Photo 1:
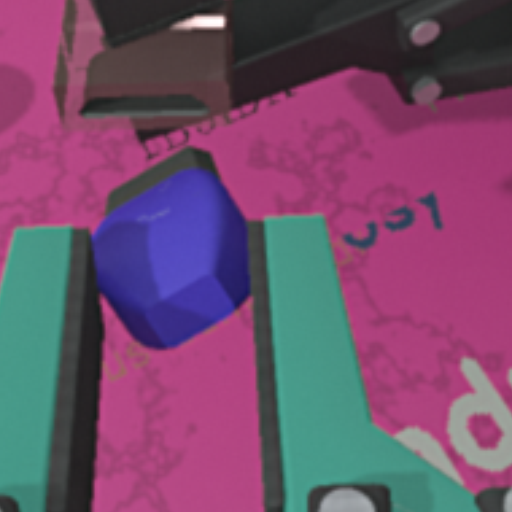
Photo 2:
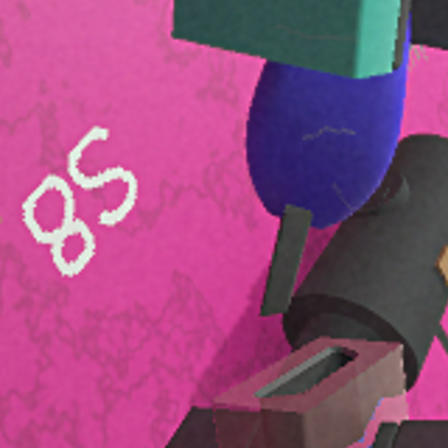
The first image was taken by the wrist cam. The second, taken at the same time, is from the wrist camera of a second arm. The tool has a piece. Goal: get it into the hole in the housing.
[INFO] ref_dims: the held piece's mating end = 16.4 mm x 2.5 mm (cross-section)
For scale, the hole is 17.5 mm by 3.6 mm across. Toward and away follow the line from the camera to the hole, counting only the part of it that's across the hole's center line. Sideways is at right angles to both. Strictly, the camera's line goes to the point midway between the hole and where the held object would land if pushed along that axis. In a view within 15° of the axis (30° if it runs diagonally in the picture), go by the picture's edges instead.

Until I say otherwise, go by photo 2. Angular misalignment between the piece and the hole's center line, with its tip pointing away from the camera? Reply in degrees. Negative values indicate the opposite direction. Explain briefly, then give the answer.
If it were straight, the piece would be seen about 79° from end-on
It's seen about 55° from end-on
Its tail end leans 79 - 55 = 24° closer to the camera, so its tip points farther from the camera
Answer: 24
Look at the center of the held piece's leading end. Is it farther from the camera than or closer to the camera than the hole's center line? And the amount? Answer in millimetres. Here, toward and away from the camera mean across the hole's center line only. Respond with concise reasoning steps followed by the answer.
Photo 2: tip at (281, 272), hole at (313, 371)
Photo 1: tip at (152, 175), hole at (143, 106)
Let g be the gap along the axis, d the offset away from photo 2's camera, and s the offset to the right in photo 2
s ≈ -2.2 mm
In photo 2 it looks 9.6 mm out along the axis: 0.96 g + 0.28 d = 9.6
In photo 1 it looks 2.0 mm across the axis (right is positive): -0.79 d - 0.61 s = 2.0
Solving: g = 10.2 mm, d = -0.8 mm
Answer: closer, 0.8 mm
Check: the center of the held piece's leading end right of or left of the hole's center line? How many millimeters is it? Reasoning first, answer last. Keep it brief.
Tip at (281, 272), hole at (313, 371)
Gap along the axis ≈ 10.3 mm
Pushed straight in, it lands at (291, 374)
Its miss has a component of 22.2 px left
Scale that way ≈ 9.98 px/mm
Offset = 22.2 / 9.98 = 2.2 mm
Answer: left, 2.2 mm
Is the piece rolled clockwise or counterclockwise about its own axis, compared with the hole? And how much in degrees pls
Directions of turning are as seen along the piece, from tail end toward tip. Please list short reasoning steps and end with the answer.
Across its tip, its midline runs from (269, 268) to (293, 275)
Matched to the hole, that would run from (271, 266) to (291, 278)
So it's rolled about 23° counterclockwise
Answer: counterclockwise, 23°
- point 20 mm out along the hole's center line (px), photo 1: (133, 232)
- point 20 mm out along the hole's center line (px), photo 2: (297, 169)
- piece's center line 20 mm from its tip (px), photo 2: (330, 92)
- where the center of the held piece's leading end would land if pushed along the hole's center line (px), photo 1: (156, 113)
